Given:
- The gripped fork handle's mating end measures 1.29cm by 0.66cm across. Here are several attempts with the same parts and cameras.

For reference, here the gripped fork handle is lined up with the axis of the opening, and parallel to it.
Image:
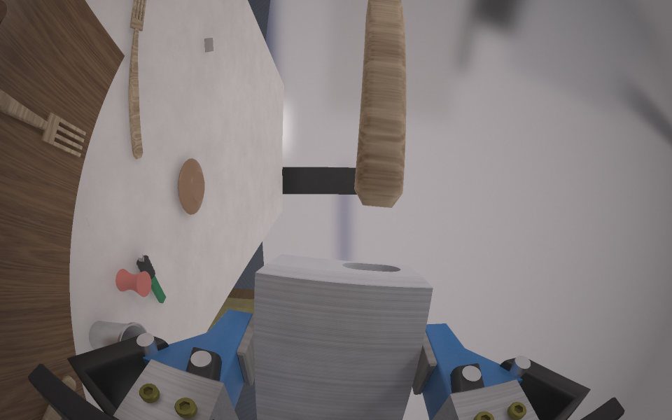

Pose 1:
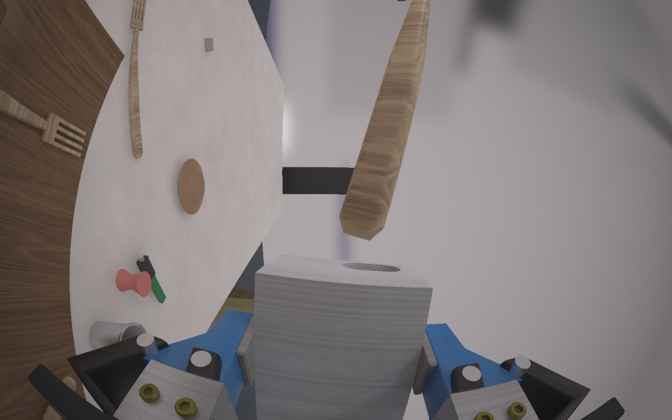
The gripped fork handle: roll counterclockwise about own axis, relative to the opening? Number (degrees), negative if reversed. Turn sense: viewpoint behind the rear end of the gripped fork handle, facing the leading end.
-27

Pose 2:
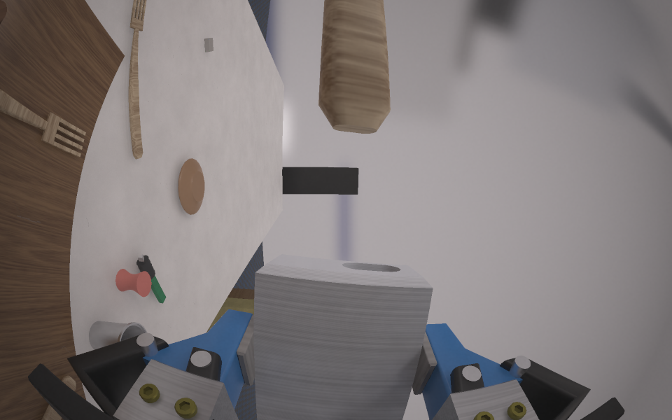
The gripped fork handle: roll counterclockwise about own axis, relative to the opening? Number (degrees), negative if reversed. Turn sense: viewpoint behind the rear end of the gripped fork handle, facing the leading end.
18

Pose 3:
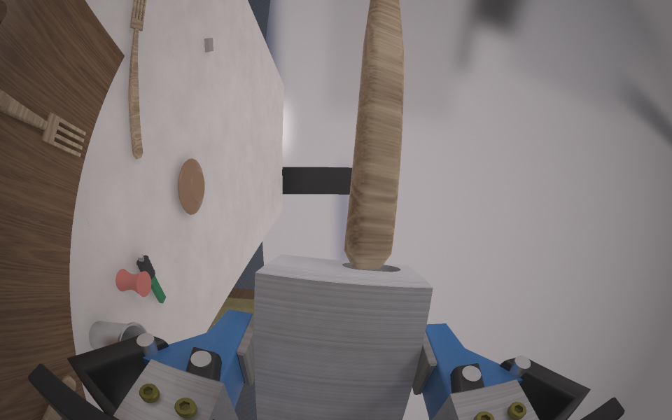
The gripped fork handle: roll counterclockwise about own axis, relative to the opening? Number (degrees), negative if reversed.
21

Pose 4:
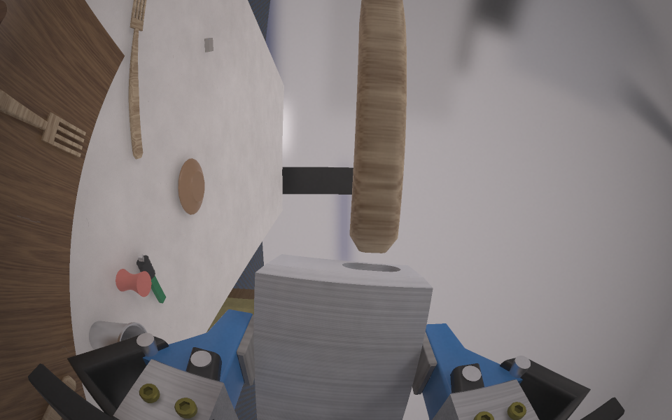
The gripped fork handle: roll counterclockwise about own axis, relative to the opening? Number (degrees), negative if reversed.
0

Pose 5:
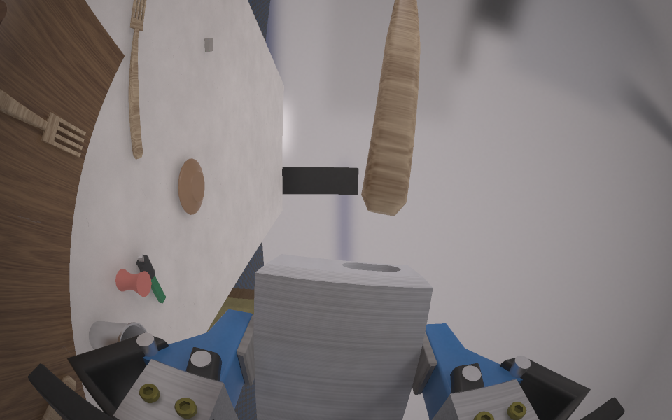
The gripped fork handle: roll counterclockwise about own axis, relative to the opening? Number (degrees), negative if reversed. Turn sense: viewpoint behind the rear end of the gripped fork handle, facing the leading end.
0

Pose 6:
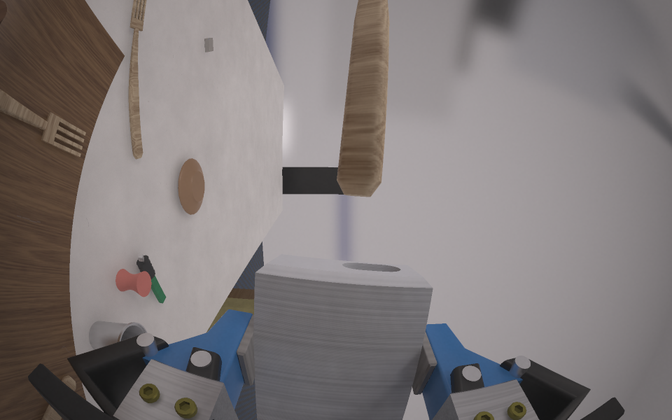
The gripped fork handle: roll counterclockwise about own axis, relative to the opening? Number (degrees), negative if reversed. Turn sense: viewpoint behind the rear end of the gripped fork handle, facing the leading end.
-26

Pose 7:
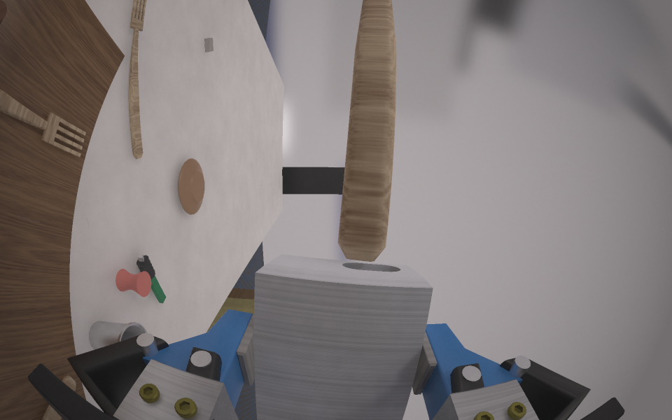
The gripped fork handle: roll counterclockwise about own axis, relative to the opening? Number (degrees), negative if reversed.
-8
